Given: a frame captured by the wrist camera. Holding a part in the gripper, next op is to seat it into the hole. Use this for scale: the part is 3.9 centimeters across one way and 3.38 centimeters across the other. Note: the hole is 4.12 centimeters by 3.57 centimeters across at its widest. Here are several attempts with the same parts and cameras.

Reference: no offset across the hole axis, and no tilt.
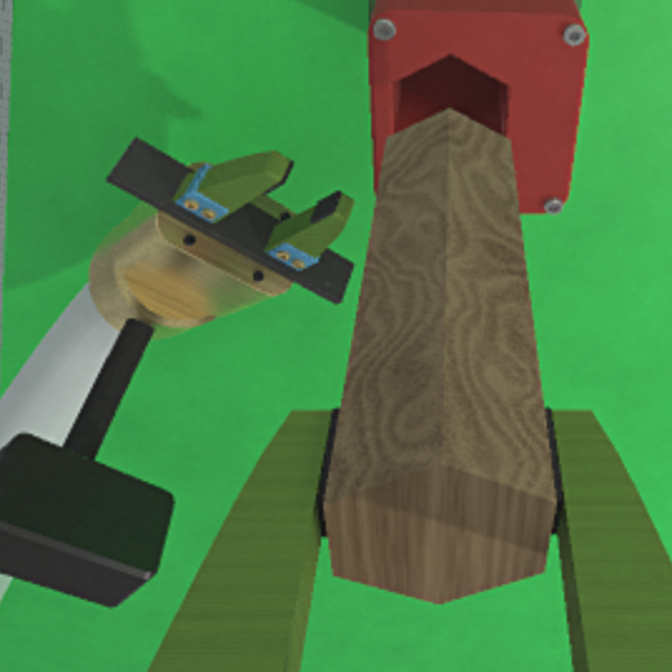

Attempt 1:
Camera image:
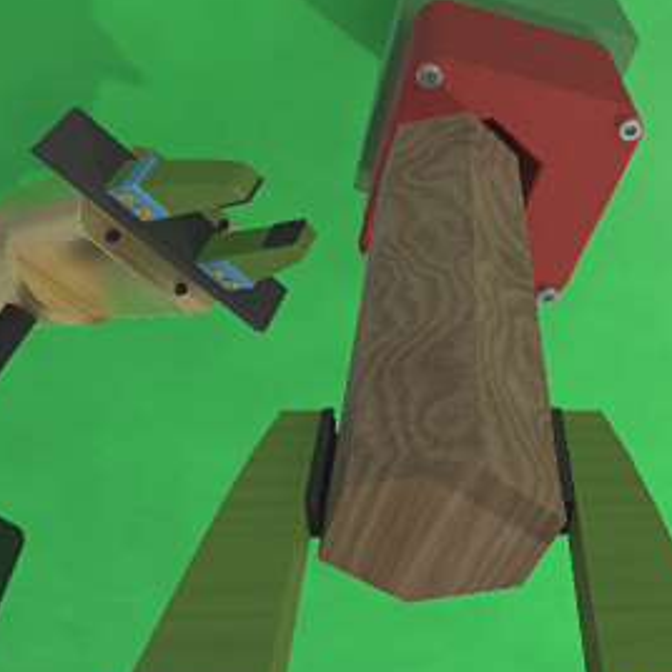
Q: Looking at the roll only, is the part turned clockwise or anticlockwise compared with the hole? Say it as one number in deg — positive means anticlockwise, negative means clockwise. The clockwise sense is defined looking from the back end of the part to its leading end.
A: -0.9
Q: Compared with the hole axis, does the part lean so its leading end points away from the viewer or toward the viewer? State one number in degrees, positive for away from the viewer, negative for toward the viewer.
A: 0.0
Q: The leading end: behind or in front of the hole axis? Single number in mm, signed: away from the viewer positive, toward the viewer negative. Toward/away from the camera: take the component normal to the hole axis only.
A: -4.0

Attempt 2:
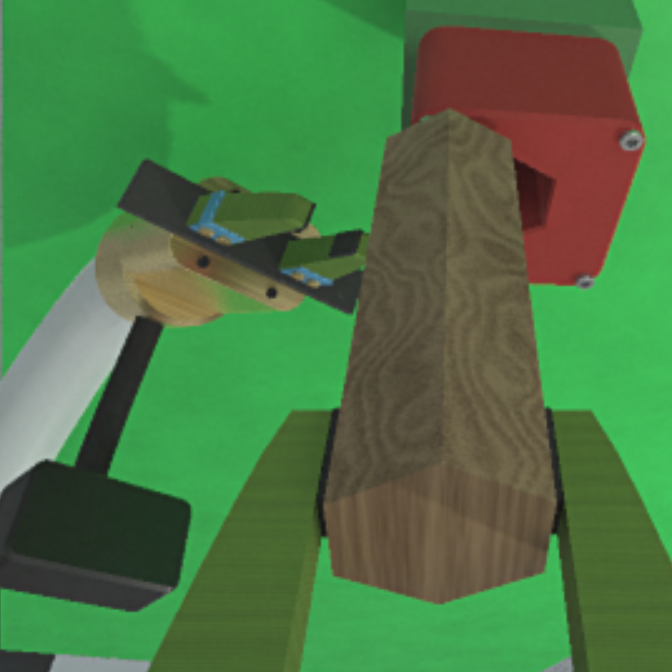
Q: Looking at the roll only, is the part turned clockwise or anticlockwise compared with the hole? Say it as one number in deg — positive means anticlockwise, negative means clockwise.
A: 3.4
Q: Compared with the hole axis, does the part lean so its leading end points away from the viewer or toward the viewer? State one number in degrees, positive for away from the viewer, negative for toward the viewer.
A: 9.1
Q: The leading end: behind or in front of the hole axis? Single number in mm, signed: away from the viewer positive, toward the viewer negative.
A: -18.7

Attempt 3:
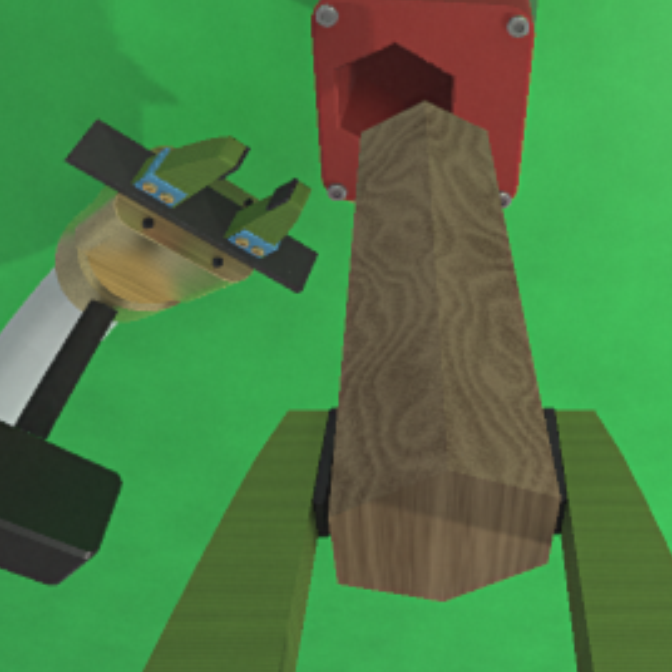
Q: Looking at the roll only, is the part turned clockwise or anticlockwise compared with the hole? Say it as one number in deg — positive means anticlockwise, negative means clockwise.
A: 1.0
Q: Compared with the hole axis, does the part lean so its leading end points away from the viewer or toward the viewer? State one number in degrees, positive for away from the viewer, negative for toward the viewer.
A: -0.7

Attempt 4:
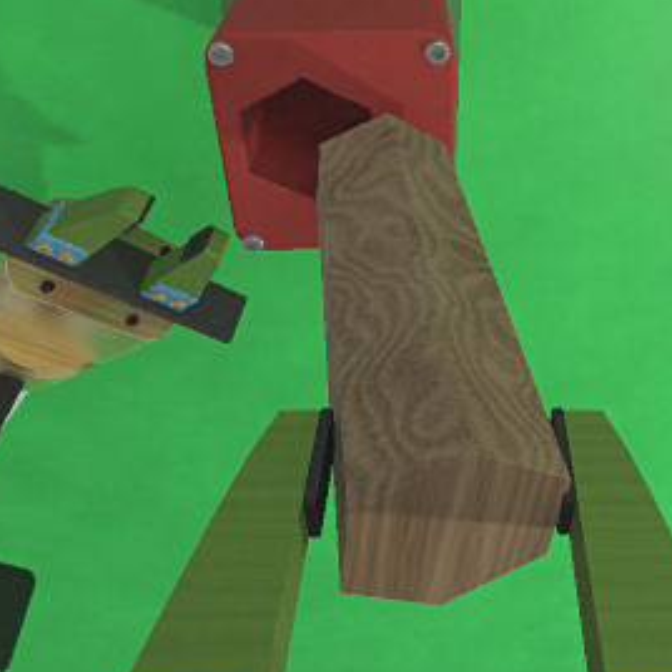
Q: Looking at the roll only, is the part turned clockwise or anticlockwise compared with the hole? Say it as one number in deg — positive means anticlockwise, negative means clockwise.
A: -6.5
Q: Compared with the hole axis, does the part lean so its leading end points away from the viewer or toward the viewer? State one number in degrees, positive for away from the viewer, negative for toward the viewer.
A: 2.2

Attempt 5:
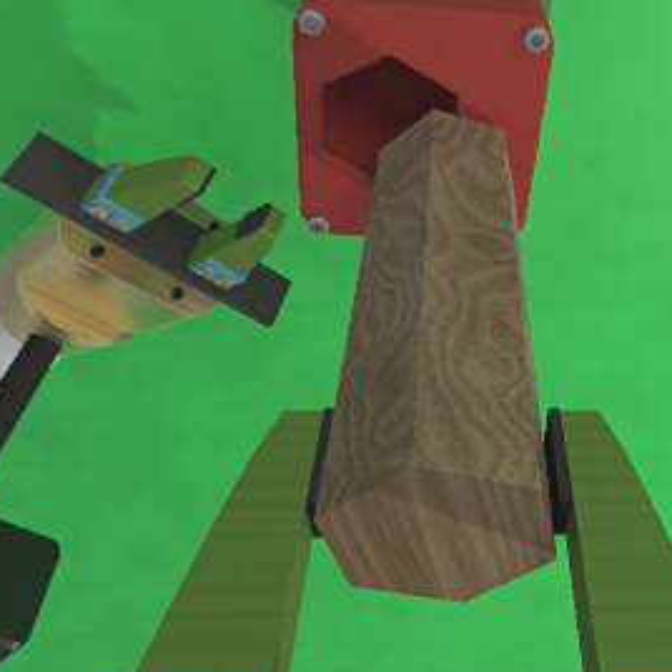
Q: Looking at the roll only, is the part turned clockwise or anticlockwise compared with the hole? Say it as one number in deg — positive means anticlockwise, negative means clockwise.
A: 15.5
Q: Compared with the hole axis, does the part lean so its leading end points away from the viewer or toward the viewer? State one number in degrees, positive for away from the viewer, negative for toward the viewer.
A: 0.0
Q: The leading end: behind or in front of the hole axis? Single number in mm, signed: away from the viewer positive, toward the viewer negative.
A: 11.1

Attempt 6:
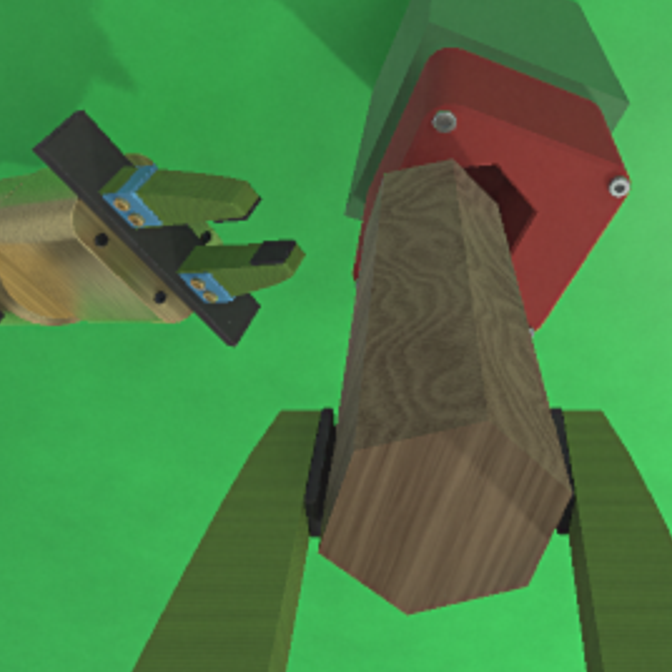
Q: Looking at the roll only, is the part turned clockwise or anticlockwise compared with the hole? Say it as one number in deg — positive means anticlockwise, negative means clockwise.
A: 4.6
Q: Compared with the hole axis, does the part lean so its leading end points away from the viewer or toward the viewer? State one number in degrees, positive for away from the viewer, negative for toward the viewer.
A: 9.9
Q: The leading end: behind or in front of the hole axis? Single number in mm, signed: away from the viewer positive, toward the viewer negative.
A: -5.8

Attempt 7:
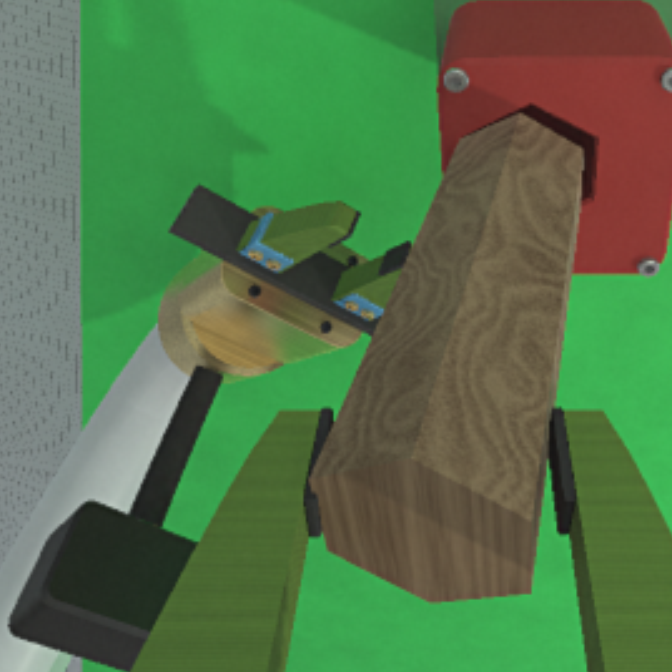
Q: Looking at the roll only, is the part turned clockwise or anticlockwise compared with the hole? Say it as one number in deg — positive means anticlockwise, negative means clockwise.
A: 0.6
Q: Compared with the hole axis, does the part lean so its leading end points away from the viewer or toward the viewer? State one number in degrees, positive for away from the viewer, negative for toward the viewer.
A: 0.8
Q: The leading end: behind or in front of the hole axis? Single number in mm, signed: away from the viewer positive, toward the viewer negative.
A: -0.8
